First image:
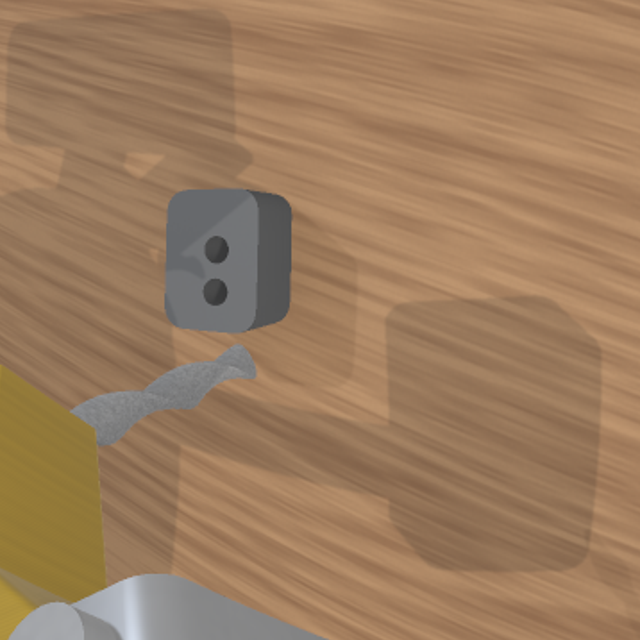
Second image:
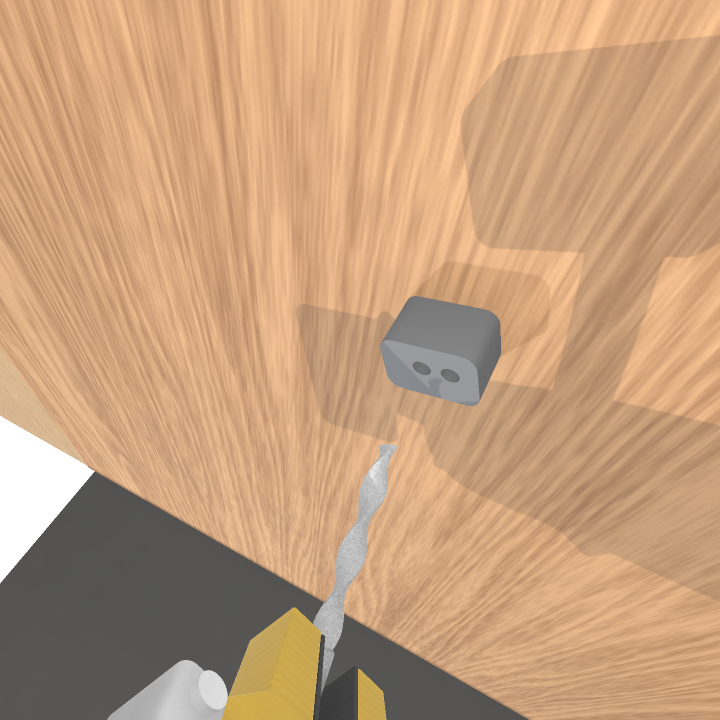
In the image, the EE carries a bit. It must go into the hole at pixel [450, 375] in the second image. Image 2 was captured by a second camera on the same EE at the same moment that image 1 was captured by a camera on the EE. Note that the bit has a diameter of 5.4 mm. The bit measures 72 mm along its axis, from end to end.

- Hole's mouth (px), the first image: [215, 292]
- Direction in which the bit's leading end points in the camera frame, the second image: [0.32, -0.82, 0.47]
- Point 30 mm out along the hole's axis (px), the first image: [132, 302]
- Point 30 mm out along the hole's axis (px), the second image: [406, 461]
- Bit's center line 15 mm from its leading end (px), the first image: [174, 392]
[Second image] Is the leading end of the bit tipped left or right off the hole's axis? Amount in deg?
9° left
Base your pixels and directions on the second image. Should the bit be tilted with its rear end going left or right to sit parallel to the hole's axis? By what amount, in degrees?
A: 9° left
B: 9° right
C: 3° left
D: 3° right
A
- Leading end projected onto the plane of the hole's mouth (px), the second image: [461, 311]
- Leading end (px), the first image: [245, 361]
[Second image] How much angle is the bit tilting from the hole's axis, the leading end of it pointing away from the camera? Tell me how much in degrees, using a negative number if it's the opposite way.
-5
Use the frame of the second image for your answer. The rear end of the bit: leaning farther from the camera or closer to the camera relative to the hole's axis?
Farther
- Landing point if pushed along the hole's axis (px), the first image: [337, 325]
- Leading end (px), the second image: [388, 446]
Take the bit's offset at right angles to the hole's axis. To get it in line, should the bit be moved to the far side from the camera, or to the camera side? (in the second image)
To the far side from the camera, 26.8 mm.
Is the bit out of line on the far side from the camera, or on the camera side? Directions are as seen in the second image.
On the camera side, 26.8 mm.
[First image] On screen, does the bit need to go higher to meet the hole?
Yes
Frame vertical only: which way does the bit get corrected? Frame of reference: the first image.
Toward the top
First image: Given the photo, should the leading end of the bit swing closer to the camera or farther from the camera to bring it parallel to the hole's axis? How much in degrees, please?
9° farther
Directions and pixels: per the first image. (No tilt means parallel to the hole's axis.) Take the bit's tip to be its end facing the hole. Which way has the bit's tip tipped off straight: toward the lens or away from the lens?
Toward the lens, by 9°.
